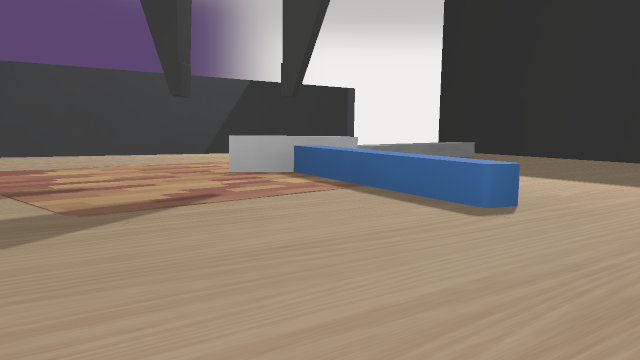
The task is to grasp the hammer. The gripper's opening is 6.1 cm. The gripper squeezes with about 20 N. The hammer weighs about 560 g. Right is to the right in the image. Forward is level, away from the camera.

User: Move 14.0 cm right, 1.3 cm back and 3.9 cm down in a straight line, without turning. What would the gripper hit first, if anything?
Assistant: The hammer
